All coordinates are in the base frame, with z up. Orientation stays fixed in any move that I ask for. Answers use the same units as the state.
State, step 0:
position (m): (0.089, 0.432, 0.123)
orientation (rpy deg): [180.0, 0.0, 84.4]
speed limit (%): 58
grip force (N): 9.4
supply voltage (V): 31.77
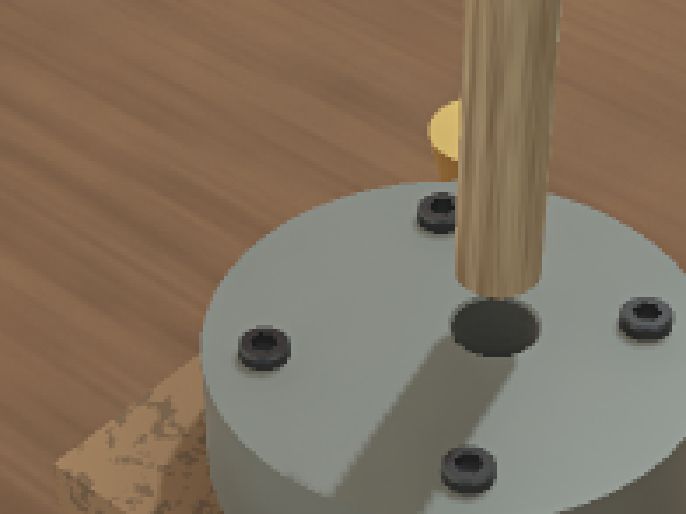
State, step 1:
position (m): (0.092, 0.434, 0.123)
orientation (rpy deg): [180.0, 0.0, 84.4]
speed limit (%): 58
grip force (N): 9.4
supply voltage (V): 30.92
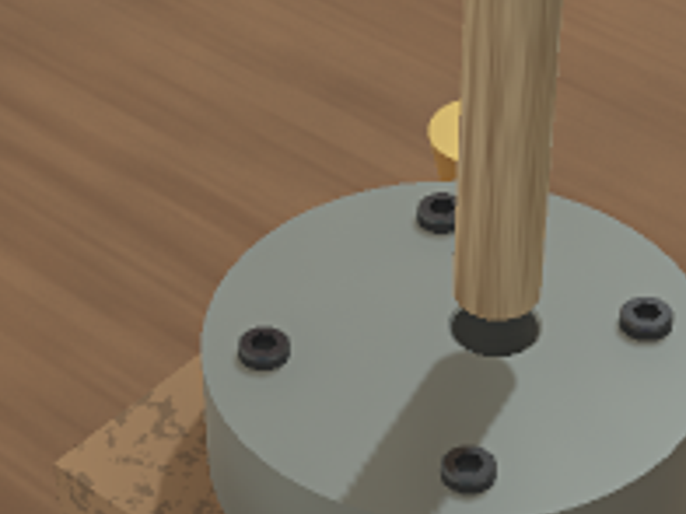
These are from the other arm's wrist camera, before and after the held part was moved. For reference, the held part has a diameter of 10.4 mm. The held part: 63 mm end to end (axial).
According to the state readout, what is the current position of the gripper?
(0.092, 0.434, 0.123)
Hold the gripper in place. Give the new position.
(0.092, 0.434, 0.123)
